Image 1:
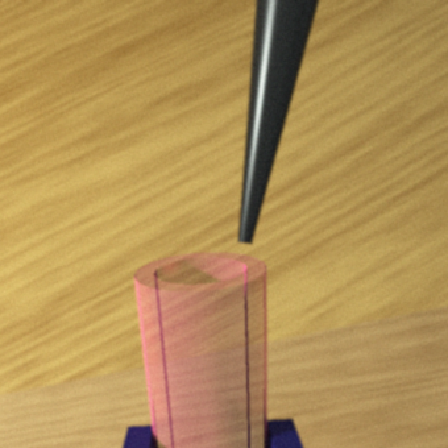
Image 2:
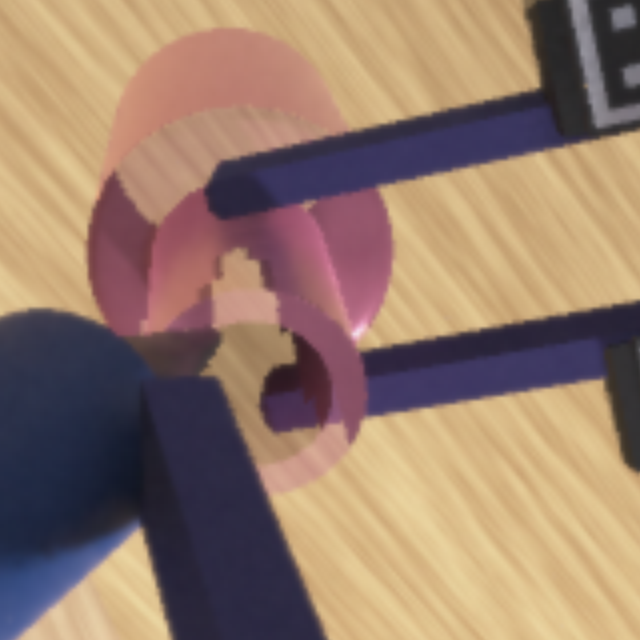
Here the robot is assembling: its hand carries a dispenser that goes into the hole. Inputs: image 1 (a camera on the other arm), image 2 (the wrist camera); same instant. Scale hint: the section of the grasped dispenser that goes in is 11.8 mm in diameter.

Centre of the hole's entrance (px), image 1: (200, 269)
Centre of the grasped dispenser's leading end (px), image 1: (244, 243)
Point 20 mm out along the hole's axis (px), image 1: (191, 133)
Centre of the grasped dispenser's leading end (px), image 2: (209, 338)
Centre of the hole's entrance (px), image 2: (252, 394)
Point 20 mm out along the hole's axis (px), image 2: (261, 472)
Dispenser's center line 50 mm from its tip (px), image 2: (46, 435)
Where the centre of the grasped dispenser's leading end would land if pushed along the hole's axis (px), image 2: (209, 328)
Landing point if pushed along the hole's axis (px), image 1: (245, 262)
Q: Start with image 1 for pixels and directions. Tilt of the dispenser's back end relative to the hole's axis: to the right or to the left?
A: Right
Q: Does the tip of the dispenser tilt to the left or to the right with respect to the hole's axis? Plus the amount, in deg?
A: Left, 12°
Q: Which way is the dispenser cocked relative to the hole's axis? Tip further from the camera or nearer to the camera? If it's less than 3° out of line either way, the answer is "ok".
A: Nearer
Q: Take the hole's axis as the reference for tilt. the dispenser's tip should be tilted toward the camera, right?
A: no
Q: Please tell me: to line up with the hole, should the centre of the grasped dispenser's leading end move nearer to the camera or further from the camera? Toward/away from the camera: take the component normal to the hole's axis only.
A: Nearer
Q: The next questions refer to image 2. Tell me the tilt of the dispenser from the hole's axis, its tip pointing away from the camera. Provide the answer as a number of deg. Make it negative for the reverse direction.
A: 11
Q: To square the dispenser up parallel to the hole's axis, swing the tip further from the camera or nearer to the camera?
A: Nearer
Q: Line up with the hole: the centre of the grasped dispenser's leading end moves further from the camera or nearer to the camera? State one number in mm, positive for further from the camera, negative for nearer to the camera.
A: 6.9
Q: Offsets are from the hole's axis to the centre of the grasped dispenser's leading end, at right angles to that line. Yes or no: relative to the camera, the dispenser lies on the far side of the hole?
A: No
